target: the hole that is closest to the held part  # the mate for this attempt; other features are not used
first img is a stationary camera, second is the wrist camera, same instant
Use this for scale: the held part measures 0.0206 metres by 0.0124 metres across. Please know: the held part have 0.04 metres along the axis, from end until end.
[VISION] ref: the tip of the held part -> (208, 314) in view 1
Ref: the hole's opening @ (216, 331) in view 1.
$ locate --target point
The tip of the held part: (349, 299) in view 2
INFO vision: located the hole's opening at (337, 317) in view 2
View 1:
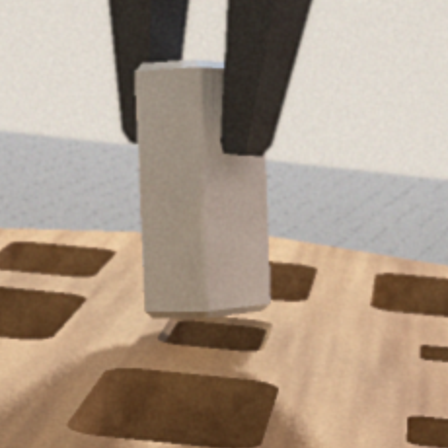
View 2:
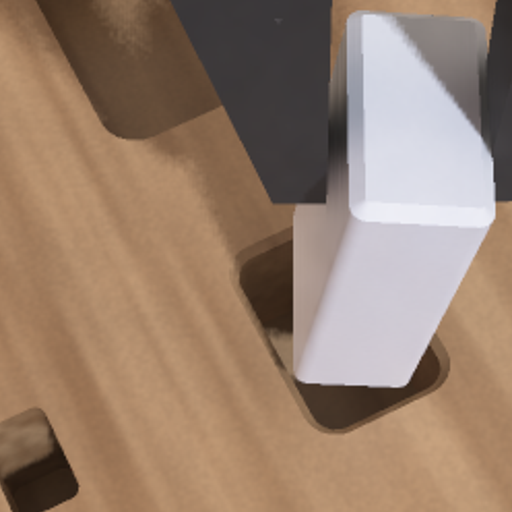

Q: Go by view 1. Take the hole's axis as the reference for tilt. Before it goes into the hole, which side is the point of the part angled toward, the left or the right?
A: It's angled toward the right.

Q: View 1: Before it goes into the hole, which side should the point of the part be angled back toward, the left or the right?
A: It should be angled back toward the left.

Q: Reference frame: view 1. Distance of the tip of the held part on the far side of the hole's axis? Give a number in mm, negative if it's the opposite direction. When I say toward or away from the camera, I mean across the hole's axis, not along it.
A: 0.1

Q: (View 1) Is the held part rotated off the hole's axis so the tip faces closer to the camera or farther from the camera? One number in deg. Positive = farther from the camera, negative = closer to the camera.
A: -8.1

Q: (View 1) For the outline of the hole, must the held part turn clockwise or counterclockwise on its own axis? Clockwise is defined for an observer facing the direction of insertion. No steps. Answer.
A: Counterclockwise

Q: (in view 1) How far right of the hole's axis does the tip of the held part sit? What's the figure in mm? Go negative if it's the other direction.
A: -1.5

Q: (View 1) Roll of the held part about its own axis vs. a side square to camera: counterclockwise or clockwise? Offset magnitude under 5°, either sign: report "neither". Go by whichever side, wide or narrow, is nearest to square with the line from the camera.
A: Clockwise
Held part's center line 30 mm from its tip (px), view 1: (202, 126)
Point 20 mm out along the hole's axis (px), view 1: (226, 209)
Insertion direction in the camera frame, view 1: [-0.08, 0.96, 0.28]
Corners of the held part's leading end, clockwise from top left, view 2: (302, 221), (393, 226), (397, 380), (303, 376)
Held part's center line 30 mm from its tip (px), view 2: (400, 165)
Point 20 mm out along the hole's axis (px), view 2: (333, 225)
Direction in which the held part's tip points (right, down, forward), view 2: [-0.10, 0.36, 0.93]
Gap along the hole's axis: 2.7 mm
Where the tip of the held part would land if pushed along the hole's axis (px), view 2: (349, 311)
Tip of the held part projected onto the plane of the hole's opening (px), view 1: (207, 330)

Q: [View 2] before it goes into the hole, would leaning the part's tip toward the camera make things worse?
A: no

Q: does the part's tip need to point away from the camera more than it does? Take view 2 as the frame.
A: no

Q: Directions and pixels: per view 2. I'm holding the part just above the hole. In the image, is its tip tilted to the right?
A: No
